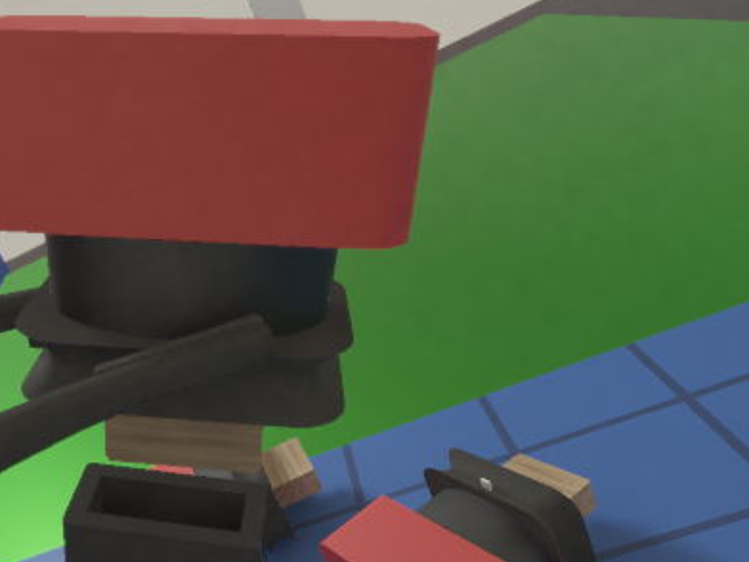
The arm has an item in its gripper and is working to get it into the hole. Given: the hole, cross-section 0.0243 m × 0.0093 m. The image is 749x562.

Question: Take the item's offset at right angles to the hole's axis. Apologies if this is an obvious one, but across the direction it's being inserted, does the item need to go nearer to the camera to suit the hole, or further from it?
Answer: nearer
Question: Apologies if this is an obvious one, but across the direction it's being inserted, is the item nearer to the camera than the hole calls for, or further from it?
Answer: further
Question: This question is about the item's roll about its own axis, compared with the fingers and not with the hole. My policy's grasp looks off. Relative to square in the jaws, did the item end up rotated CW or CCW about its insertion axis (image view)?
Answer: CW
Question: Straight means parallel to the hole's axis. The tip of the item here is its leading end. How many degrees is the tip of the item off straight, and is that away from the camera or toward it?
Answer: 3°, toward the camera
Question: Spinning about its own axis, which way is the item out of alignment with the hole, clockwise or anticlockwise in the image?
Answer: It's out anticlockwise.
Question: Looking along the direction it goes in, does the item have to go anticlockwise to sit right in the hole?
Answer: No
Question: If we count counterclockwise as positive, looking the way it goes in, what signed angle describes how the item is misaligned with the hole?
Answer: 3°
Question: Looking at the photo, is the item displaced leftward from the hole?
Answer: No
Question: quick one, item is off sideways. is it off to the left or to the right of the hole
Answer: to the right
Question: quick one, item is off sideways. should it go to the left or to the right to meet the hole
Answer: to the left
